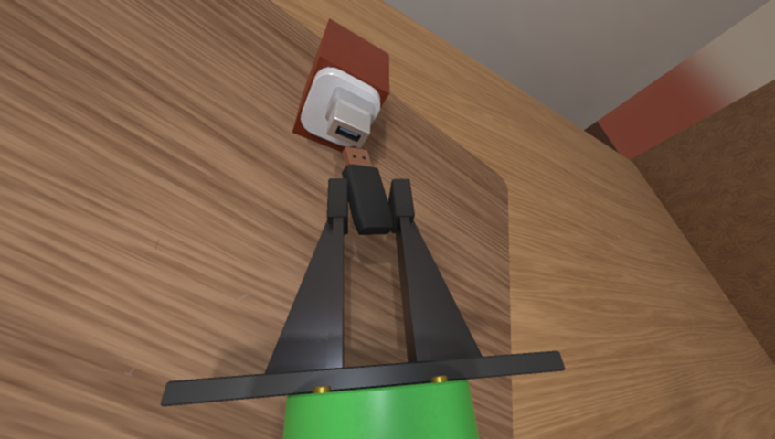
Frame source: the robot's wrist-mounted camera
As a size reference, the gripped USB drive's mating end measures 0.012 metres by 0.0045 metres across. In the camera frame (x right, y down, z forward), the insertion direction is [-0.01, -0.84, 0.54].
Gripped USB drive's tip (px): (354, 151)
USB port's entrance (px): (348, 134)
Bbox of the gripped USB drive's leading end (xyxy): [342, 146, 367, 155]
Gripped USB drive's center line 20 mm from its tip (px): (363, 184)
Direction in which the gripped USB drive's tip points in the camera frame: [-0.26, -0.88, 0.40]
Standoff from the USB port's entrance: 9.8 mm
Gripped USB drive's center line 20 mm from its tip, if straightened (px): (352, 181)
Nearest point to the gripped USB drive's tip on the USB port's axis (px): (346, 147)
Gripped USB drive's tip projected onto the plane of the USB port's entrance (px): (356, 137)

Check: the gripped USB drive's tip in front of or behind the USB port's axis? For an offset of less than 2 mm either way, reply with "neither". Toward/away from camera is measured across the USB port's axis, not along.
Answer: neither

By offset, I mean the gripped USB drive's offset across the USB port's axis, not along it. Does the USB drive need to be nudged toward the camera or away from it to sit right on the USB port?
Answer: Toward it

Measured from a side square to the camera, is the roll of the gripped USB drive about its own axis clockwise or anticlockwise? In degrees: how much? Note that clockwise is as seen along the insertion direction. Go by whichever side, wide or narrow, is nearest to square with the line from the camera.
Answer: 34.8 deg clockwise

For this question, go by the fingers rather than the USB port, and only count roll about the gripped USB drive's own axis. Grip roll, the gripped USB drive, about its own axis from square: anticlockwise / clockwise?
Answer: Clockwise

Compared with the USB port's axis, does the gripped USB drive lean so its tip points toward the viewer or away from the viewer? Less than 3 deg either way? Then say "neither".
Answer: Toward

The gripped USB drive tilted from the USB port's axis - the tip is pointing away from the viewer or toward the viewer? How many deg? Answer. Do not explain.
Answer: 5.5 deg toward

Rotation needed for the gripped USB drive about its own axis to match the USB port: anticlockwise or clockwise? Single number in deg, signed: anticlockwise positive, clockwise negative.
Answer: -0.1

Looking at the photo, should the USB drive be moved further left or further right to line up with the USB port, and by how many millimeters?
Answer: Further left, 4.1 mm

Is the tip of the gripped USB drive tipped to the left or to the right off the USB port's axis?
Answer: Left

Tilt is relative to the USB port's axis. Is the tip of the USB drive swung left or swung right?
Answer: It's swung left.
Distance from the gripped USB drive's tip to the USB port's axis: 4.4 mm
